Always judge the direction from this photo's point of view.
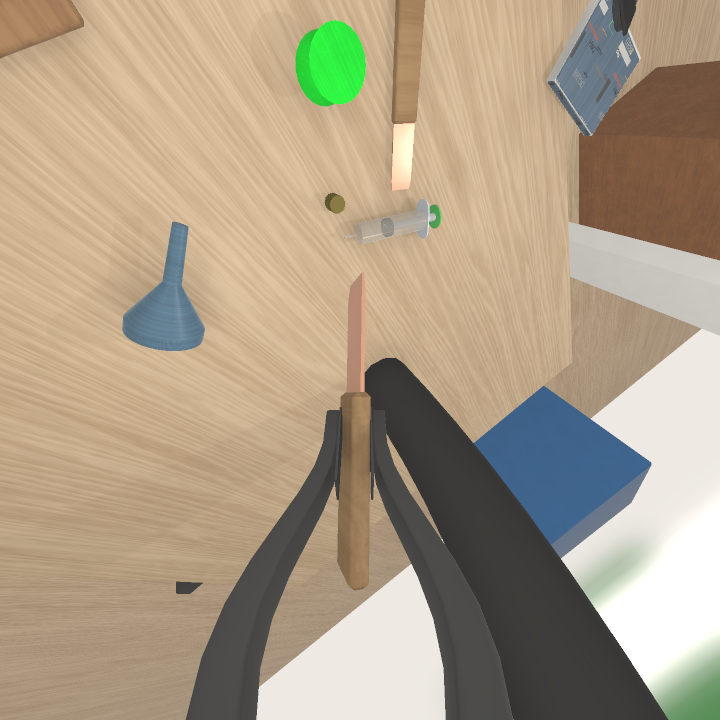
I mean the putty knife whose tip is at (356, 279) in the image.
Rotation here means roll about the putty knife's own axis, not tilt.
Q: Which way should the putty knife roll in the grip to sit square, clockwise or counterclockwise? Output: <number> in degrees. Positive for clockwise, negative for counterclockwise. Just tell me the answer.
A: -18

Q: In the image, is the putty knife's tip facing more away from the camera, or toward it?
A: away
